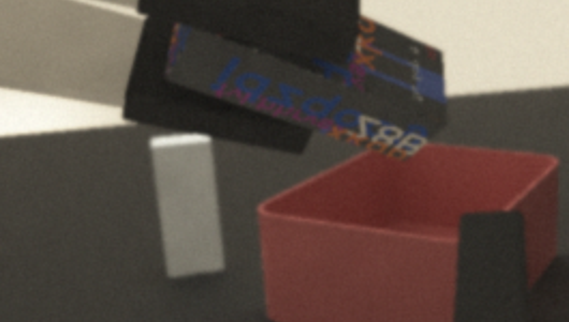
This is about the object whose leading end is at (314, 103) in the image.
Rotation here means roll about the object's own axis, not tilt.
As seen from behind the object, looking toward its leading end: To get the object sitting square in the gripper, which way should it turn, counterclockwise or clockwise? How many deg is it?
12.8 degrees clockwise

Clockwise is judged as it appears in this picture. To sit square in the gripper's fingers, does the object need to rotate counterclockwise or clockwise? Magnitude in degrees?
12.8 degrees counterclockwise

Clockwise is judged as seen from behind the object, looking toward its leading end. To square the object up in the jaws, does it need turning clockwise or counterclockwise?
Clockwise

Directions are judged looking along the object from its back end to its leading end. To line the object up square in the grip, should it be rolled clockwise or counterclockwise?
Clockwise
